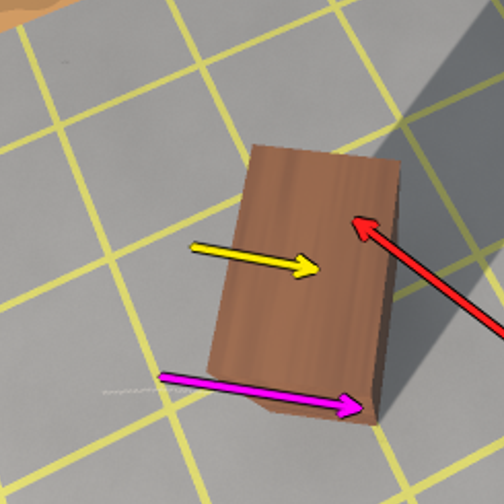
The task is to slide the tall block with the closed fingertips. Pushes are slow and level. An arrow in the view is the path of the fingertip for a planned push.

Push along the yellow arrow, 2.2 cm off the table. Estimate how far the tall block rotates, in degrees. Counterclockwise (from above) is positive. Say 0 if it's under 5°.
-28
